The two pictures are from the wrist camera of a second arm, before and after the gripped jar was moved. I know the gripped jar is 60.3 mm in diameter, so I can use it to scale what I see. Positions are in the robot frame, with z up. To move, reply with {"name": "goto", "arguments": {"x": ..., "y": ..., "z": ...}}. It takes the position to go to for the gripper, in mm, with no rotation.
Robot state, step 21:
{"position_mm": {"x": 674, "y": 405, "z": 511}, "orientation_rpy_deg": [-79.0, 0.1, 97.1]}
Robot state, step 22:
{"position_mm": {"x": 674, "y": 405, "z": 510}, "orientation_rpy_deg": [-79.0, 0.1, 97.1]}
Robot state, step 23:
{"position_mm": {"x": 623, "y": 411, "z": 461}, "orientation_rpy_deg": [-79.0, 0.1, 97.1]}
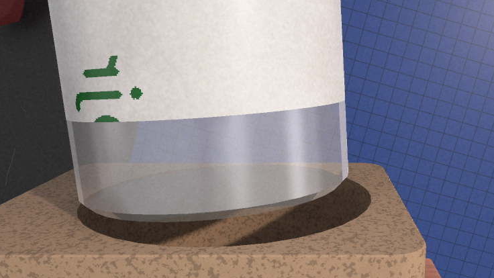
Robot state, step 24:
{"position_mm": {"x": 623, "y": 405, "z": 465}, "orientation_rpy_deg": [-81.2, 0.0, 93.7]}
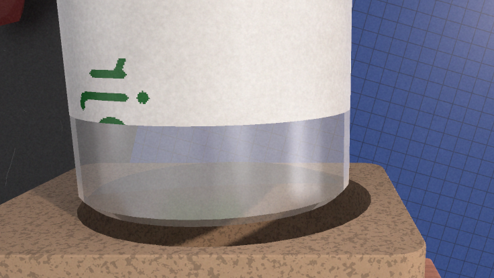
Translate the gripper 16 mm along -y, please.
{"name": "goto", "arguments": {"x": 623, "y": 389, "z": 465}}

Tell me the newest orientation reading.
[-81.2, 0.0, 93.7]

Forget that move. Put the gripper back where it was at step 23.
{"name": "goto", "arguments": {"x": 623, "y": 411, "z": 461}}
